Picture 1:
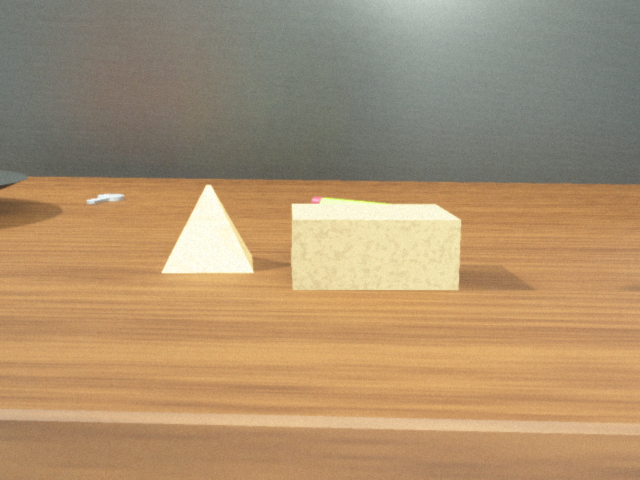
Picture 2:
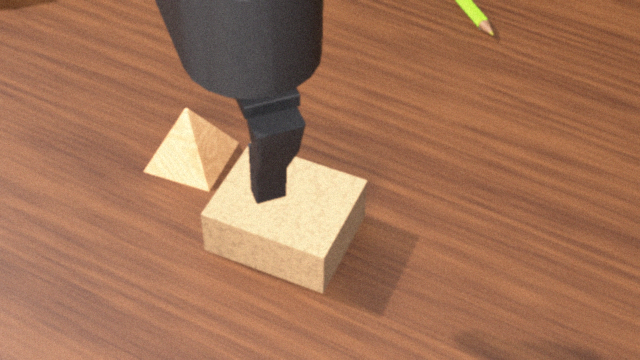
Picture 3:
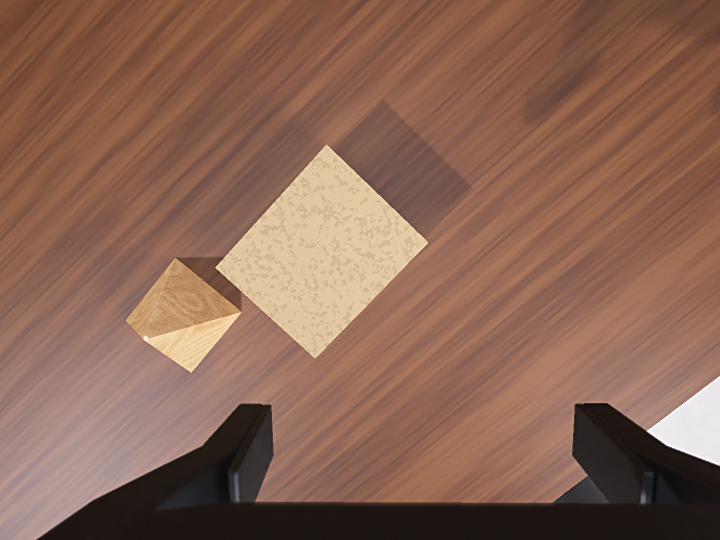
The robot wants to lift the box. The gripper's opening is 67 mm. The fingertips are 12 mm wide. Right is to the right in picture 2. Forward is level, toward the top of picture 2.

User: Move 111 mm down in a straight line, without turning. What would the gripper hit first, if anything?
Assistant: The box
